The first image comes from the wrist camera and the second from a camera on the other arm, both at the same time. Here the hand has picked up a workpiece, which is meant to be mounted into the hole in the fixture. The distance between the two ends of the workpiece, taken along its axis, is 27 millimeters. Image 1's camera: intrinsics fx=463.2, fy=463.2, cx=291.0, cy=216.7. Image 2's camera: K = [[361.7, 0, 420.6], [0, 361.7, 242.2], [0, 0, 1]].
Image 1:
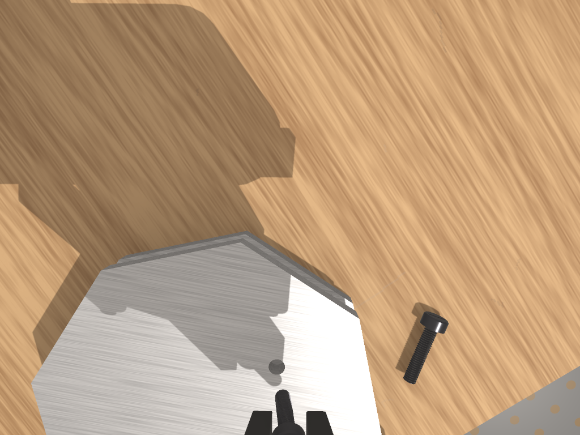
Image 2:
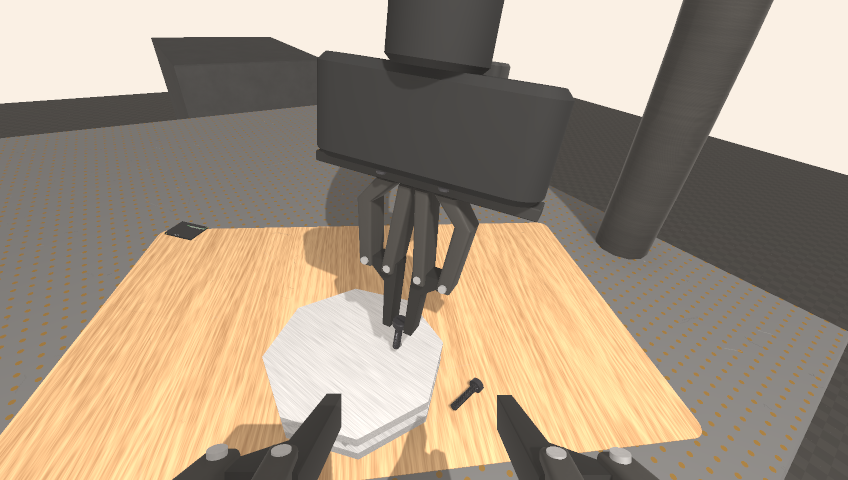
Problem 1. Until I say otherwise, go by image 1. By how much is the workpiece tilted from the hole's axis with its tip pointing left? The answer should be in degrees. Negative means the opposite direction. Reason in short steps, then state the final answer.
Tip at (282, 396)
10 mm back along its center line: (284, 413)
If it were straight, that would be at (281, 413)
The difference has a component of 3.0 px right
At about 3.35 px/mm, that's 3.0 / 3.35 = 0.9 mm
Its rear end leans asin(0.9 / 10) = 5° that way, so its tip points left
So: 5
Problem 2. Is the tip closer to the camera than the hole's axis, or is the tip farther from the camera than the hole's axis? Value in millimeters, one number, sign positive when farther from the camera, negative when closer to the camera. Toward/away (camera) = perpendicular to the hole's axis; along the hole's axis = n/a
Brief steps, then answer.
Image 1: tip at (282, 396), hole at (276, 367)
Image 2: tip at (396, 346), hole at (398, 344)
Let g be the gap along the axis, d the offset away from image 1's camera, and s the offset to the right in image 1
s ≈ 2.4 mm
In image 1 it looks 8.8 mm out along the axis: 0.43 g + 0.9 d - 0.02 s = 8.8
In image 2 it looks -1.4 mm out along the axis: 0.63 g - 0.68 d - 0.38 s = -1.4
Solving: g = 6.5 mm, d = 6.7 mm
So: 6.7
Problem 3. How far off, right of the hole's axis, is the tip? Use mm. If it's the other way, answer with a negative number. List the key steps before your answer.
Tip at (282, 396), hole at (276, 367)
Gap along the axis ≈ 6.4 mm
Pushed straight in, it lands at (282, 386)
Its miss has a component of 7.2 px right
Scale that way ≈ 3.01 px/mm
Offset = 7.2 / 3.01 = 2.4 mm
So: 2.4
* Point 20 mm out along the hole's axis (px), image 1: (274, 398)
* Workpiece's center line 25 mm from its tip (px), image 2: (400, 321)
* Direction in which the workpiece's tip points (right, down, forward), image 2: [-0.15, 0.79, 0.60]
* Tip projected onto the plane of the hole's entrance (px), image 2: (395, 352)
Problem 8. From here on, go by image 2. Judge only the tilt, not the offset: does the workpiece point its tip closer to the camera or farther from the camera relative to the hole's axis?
Farther
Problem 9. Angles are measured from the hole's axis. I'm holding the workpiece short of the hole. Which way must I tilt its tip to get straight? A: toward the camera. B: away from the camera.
A
